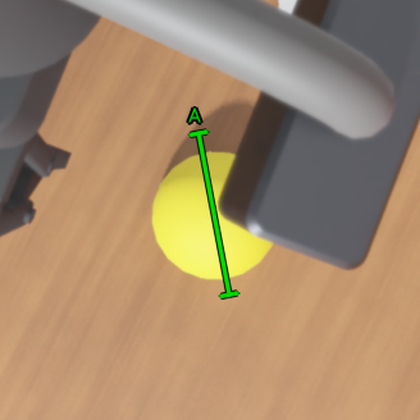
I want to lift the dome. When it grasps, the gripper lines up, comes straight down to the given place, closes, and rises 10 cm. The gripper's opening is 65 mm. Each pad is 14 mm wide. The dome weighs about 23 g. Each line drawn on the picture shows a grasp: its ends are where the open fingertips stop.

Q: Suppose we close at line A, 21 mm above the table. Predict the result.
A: It slips out of the fingers as they lift.
